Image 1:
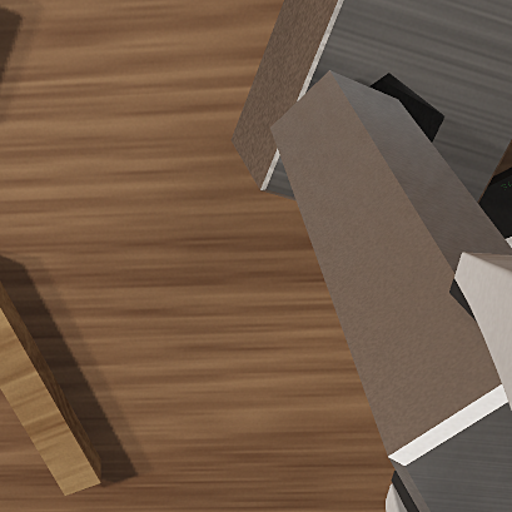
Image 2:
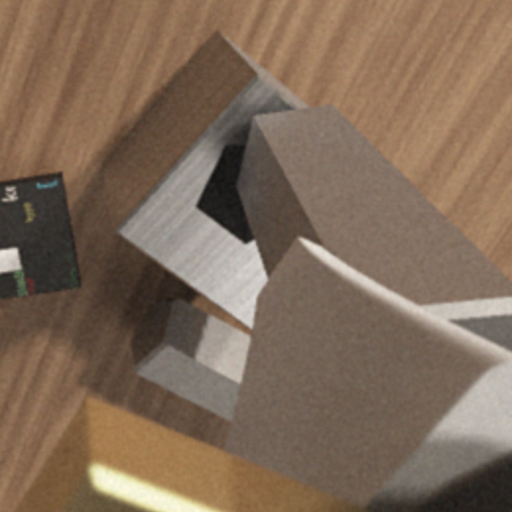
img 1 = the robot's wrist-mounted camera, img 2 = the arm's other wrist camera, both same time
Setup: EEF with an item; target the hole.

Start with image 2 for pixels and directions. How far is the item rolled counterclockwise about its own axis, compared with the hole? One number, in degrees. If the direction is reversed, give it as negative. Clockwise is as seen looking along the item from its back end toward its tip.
12
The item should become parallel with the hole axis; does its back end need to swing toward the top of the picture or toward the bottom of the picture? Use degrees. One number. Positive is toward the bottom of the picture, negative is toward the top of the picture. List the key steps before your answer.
Tip at (294, 158)
50 mm back along its center line: (346, 240)
If it were straight, that would be at (381, 266)
The difference has a component of 24.2 px toward the top of the picture
At about 5.78 px/mm, that's 24.2 / 5.78 = 4.2 mm
Its back end leans asin(4.2 / 50) = 5° that way, so its tip points toward the bottom of the picture
=> 5
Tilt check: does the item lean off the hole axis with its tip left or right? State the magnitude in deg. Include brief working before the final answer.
Tip at (294, 158)
50 mm back along its center line: (346, 240)
If it were straight, that would be at (381, 266)
The difference has a component of 39.7 px left
At about 6.43 px/mm, that's 39.7 / 6.43 = 6.2 mm
Its back end leans asin(6.2 / 50) = 7° that way, so its tip points right
=> right, 7°
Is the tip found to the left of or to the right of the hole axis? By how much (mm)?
right, 6.3 mm
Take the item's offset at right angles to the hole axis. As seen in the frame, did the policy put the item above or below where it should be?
Above
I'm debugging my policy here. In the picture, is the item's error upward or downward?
Upward
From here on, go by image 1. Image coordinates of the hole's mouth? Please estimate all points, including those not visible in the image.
(380, 137)
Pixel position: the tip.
(333, 130)
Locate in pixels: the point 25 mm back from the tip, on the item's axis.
(361, 182)
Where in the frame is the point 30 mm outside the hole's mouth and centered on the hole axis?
(432, 179)
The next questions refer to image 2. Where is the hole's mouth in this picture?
(254, 191)
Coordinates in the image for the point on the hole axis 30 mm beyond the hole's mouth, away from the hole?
(290, 251)
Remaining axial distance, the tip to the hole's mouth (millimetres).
4.1 mm
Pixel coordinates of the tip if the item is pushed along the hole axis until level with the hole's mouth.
(289, 151)
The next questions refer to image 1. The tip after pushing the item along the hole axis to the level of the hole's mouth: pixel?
(328, 125)
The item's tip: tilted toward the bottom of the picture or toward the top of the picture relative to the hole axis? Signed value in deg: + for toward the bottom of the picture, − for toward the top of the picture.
-8
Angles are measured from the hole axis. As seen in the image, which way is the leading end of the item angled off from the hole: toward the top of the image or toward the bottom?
top
